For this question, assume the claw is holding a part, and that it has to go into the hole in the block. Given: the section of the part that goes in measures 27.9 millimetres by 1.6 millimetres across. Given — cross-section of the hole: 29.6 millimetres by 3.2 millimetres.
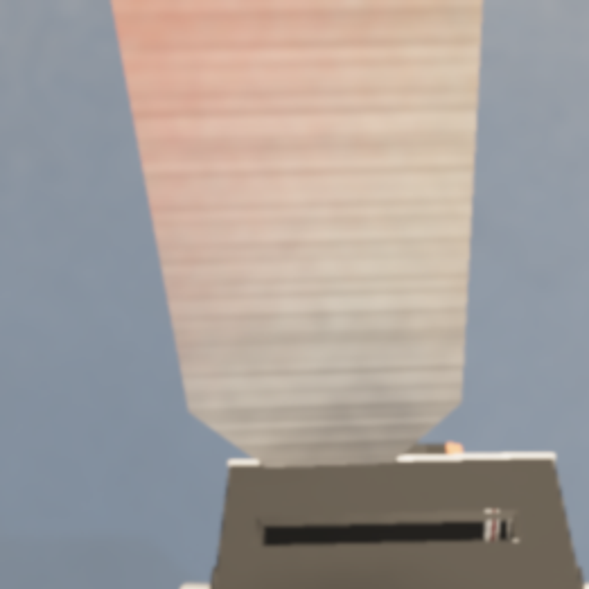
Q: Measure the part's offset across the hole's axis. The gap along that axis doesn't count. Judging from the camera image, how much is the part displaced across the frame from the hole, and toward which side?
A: 6 mm toward the left
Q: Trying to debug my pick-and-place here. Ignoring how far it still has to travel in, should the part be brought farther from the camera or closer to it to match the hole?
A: Farther
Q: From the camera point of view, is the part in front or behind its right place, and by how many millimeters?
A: In front, 1 mm
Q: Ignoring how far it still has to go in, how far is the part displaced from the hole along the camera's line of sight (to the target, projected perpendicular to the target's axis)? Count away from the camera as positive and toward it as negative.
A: -1 mm
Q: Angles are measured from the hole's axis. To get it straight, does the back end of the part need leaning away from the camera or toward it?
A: Toward the camera
